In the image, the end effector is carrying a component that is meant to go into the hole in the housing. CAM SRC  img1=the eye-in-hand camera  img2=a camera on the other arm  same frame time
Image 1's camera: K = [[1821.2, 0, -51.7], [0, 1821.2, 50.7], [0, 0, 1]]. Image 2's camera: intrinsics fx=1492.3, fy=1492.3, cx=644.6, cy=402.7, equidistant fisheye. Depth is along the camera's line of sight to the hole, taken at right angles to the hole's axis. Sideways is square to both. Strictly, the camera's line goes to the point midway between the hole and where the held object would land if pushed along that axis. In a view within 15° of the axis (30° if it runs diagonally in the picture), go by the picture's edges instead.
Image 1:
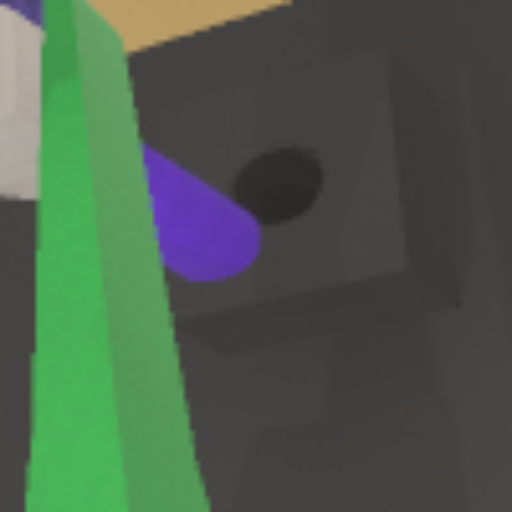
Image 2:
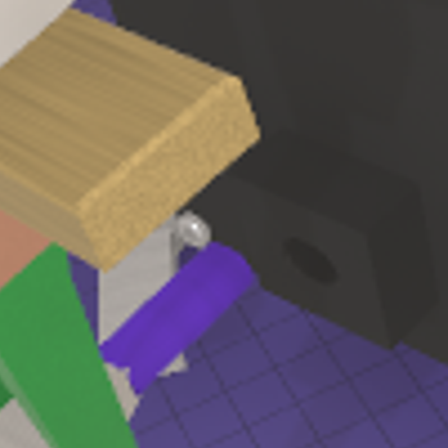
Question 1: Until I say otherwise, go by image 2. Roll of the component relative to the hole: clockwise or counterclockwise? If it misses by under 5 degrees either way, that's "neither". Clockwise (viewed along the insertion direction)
neither
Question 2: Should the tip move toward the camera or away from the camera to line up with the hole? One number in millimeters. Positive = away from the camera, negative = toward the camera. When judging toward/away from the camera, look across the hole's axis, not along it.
7
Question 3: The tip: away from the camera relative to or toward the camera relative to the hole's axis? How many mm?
Toward, 7 mm
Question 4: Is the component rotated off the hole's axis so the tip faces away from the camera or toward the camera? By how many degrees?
0 degrees
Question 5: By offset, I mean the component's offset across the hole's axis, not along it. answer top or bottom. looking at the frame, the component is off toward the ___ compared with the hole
top
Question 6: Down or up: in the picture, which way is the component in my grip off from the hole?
up
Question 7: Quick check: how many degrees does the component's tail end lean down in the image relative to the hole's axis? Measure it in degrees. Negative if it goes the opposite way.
0
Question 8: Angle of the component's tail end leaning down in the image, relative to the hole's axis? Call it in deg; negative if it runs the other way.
0
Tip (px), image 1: (219, 246)
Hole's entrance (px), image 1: (274, 184)
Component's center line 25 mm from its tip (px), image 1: (43, 136)
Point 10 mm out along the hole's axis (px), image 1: (216, 144)
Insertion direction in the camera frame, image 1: [0.60, 0.39, 0.70]
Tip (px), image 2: (230, 263)
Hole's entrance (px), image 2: (309, 263)
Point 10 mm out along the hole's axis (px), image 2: (258, 313)
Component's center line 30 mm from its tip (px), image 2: (56, 432)
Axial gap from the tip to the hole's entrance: 11 mm
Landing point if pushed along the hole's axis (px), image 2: (292, 205)
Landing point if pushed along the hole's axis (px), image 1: (286, 288)
